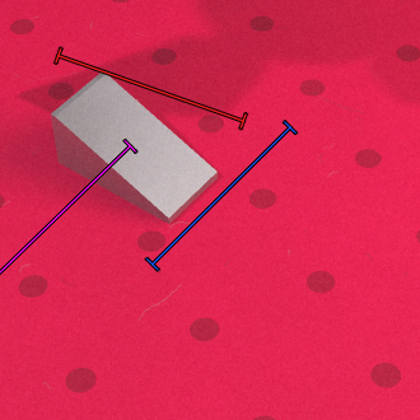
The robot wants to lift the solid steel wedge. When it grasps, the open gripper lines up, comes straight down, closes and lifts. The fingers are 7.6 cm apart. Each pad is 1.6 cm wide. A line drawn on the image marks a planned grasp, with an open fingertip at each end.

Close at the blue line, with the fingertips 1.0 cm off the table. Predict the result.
The fingers miss it, and close on air.
